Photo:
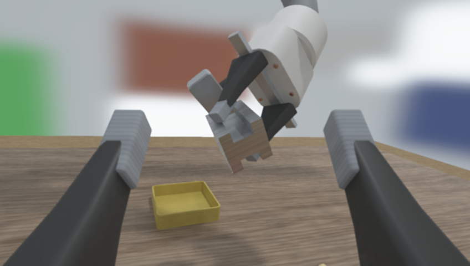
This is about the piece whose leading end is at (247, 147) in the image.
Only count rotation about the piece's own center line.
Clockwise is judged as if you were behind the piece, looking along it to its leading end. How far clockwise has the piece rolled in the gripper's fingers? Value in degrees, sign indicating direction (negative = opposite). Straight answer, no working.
-16.0
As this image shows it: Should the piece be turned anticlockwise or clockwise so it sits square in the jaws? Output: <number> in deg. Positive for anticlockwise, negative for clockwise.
16.0
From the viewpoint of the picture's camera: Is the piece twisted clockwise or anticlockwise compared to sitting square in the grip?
clockwise
